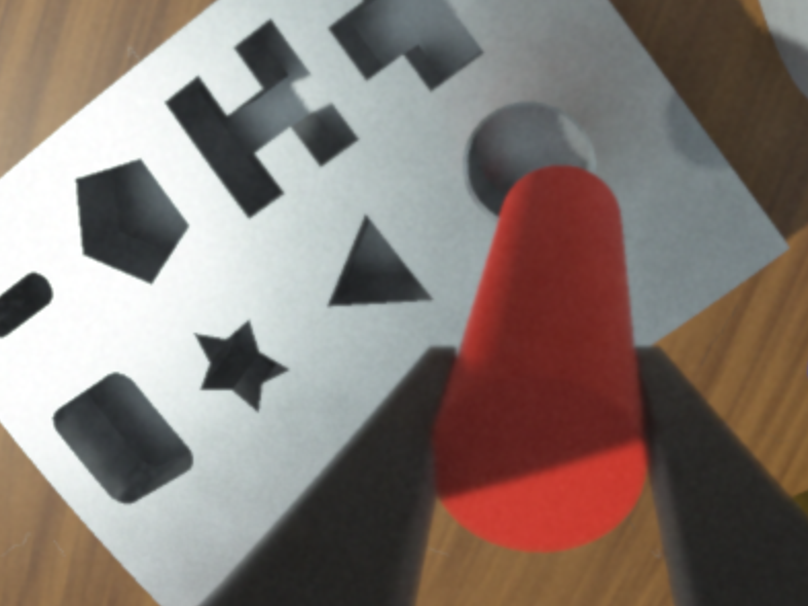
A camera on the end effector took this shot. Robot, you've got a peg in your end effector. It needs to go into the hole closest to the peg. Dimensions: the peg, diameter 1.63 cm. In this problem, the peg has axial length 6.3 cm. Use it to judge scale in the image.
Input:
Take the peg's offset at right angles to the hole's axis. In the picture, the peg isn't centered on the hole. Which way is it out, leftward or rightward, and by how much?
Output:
Rightward, 5 mm

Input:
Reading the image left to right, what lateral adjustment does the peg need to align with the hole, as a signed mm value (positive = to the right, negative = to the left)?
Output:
-5 mm

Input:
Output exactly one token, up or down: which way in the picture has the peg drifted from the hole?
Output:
down
